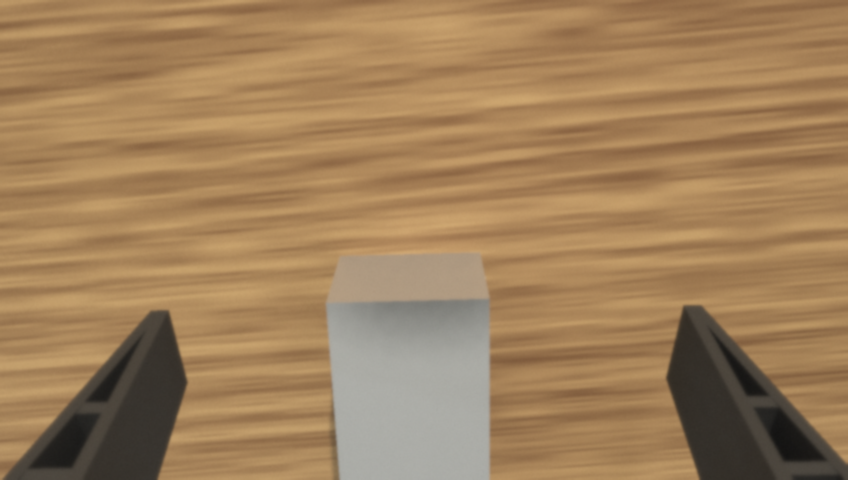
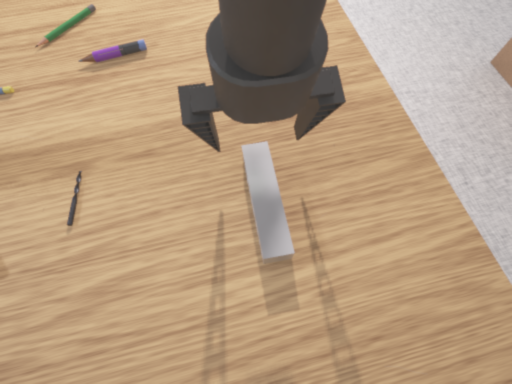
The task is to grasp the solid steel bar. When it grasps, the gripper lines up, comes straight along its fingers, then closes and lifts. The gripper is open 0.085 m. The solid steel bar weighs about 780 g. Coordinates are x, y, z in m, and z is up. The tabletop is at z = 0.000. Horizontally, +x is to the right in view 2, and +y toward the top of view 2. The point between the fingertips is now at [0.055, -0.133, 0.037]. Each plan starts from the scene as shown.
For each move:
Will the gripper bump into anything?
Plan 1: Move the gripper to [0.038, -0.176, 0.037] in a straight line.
No
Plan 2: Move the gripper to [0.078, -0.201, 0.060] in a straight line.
No
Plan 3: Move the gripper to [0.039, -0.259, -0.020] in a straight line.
Yes
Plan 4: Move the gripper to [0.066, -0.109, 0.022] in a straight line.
No
